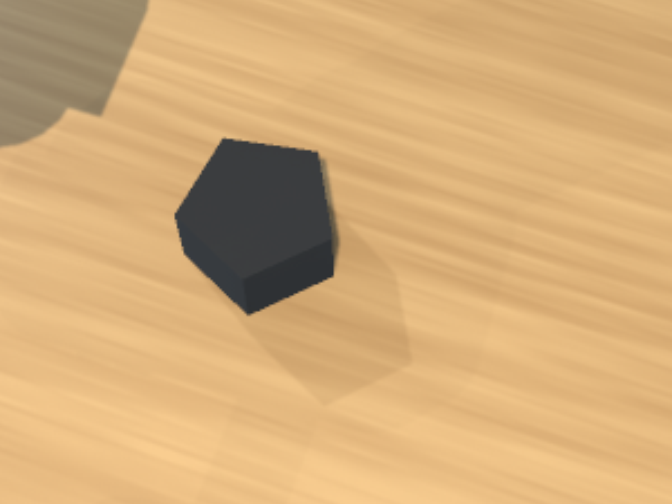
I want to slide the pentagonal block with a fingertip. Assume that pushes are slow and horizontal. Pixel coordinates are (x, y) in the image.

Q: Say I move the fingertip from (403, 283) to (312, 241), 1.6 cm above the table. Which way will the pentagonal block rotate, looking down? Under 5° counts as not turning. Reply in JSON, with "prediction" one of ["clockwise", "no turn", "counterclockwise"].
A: {"prediction": "no turn"}
